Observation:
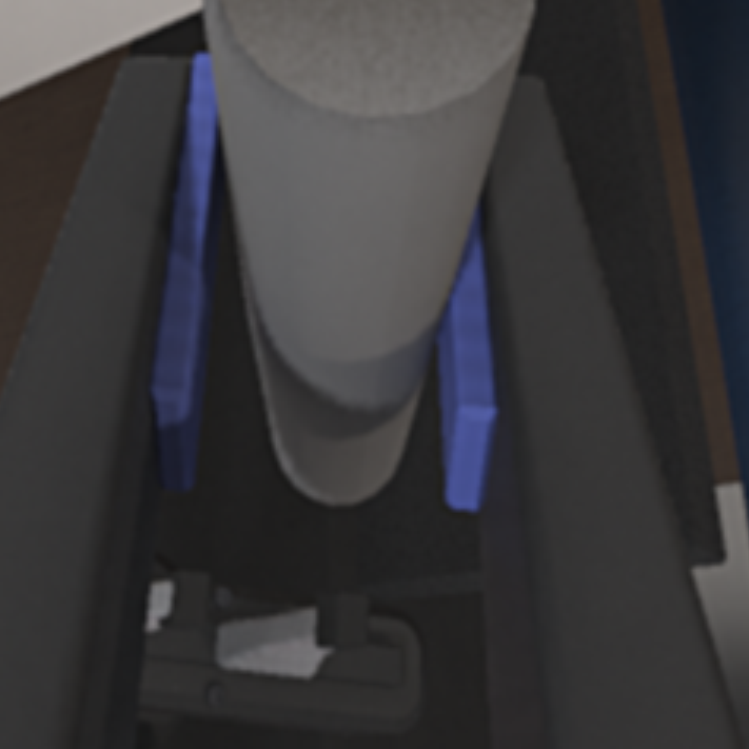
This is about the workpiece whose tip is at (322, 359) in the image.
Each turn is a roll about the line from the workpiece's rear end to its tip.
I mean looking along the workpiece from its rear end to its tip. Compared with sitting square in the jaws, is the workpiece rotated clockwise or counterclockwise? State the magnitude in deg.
Counterclockwise, 16.3°
